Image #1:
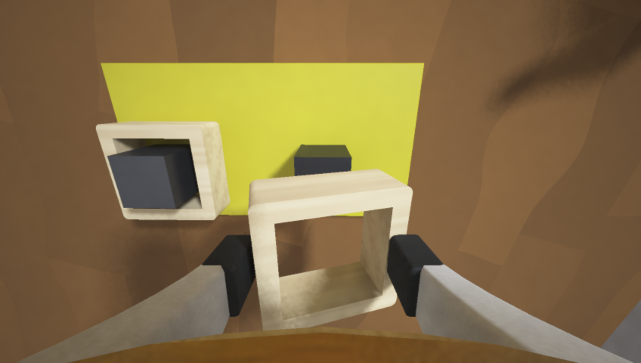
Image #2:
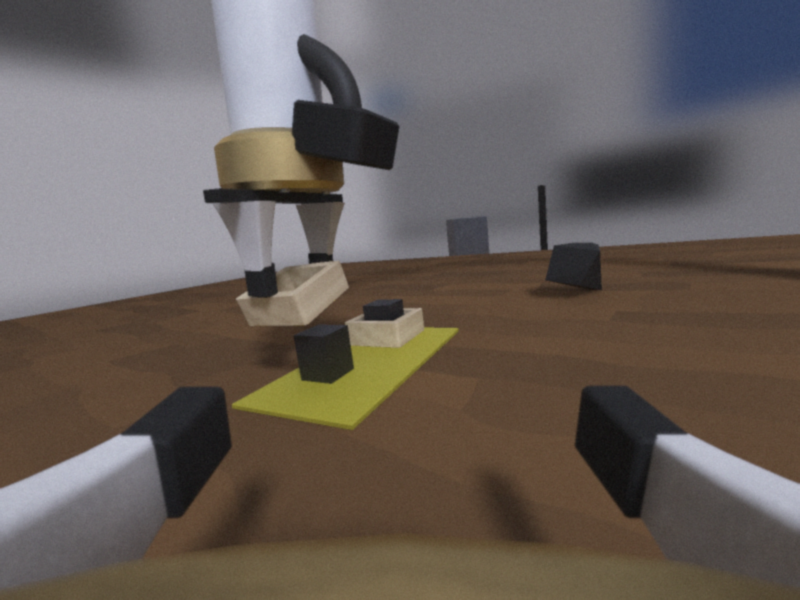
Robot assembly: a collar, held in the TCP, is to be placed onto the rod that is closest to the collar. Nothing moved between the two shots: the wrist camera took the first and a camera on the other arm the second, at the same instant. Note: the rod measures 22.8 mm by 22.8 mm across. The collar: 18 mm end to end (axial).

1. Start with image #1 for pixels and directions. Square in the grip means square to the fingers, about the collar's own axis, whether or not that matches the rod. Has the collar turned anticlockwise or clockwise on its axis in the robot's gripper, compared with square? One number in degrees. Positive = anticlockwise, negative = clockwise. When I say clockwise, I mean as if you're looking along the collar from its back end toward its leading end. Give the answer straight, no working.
0
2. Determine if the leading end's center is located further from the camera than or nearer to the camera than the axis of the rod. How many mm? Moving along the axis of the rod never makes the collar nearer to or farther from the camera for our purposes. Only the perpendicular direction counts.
Further, 13.3 mm
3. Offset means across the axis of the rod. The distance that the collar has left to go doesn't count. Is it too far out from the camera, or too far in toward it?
Too far out from the camera, 13.3 mm.
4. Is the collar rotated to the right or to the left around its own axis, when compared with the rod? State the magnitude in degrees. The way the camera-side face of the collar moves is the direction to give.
0 degrees
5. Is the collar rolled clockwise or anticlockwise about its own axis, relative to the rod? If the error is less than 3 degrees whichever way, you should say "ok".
ok
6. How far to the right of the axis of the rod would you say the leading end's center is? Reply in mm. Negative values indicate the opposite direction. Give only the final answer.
-0.4
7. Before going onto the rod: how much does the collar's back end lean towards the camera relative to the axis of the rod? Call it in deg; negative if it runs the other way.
-1
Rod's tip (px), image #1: (322, 184)
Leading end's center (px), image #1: (320, 232)
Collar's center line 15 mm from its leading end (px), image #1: (333, 259)
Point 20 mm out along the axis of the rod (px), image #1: (322, 205)
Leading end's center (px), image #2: (300, 305)
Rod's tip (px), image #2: (321, 330)
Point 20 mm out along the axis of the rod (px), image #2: (315, 297)
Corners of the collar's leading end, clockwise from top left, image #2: (247, 326), (295, 290), (350, 286), (307, 325)
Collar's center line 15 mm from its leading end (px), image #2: (291, 283)
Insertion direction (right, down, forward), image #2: [0.12, 0.98, 0.18]
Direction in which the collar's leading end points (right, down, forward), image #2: [0.26, 0.88, 0.41]
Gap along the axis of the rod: 14.8 mm
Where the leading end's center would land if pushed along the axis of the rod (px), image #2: (304, 329)
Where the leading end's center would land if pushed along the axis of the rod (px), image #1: (320, 213)
